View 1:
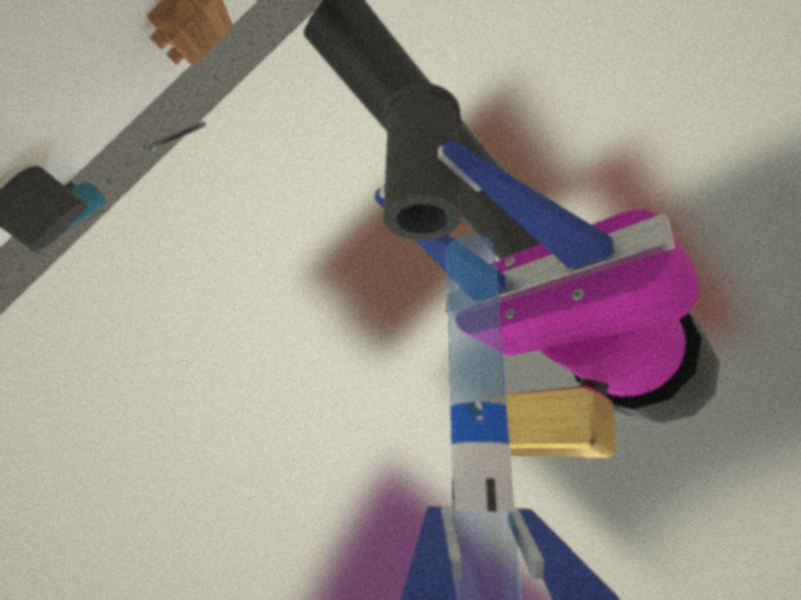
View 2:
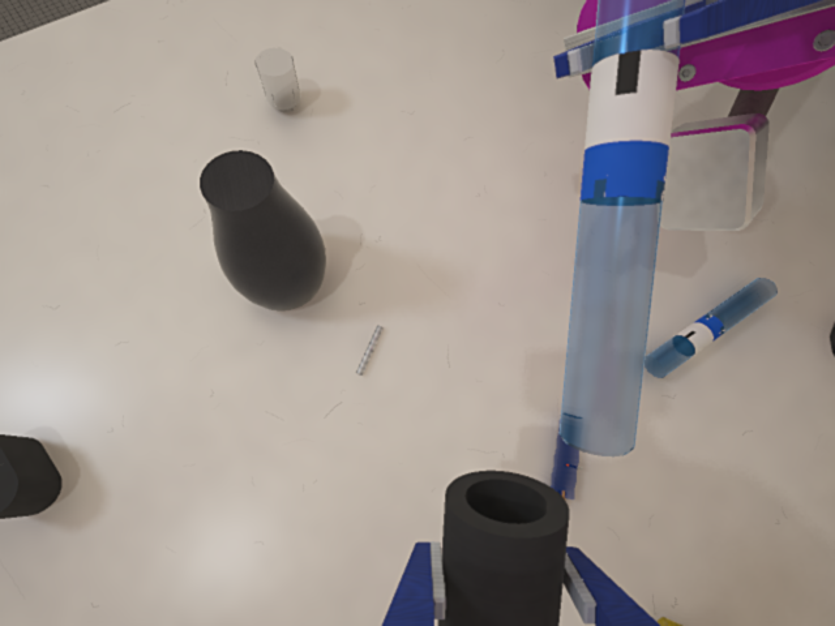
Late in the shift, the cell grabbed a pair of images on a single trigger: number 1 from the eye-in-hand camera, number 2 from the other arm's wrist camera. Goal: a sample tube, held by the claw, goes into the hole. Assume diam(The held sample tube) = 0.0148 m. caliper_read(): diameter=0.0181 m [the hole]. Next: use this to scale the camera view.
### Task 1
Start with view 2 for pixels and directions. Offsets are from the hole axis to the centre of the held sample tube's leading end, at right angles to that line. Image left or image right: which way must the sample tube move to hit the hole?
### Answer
Image left
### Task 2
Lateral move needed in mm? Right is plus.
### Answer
-17.4 mm
